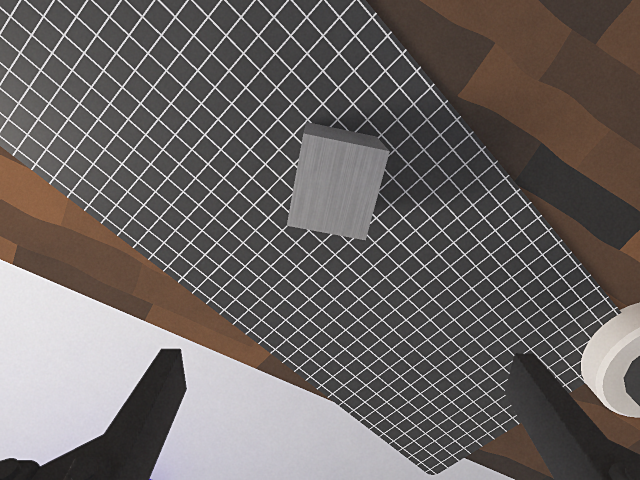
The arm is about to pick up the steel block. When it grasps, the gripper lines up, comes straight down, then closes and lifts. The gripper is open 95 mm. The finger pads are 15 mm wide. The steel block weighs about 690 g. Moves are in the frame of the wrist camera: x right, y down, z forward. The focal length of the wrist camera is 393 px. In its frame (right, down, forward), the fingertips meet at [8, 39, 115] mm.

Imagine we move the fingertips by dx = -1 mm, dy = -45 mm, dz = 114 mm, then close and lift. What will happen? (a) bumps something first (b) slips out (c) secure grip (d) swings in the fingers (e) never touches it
b

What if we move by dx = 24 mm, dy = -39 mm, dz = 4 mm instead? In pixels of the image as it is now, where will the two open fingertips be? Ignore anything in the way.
[268, 236] and [581, 241]

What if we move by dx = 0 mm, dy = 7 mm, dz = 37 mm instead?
[217, 355] and [463, 359]

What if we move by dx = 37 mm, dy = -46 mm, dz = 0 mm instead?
[312, 210] and [636, 215]
